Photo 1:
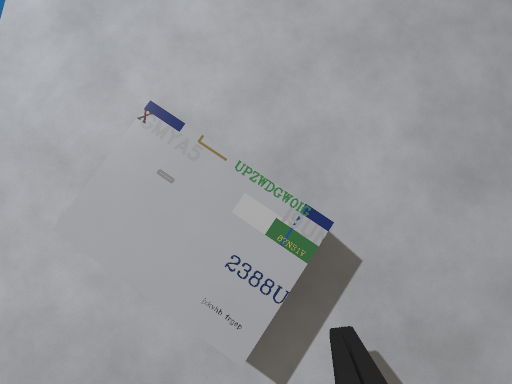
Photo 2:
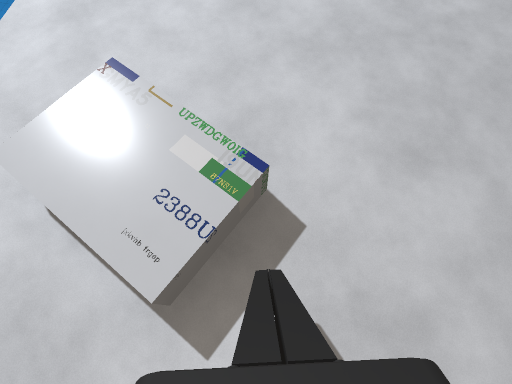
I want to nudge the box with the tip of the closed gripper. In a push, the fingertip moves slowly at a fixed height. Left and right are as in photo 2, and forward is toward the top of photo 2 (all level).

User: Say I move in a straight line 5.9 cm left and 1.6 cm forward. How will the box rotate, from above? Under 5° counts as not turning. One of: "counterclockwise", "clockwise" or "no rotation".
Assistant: clockwise
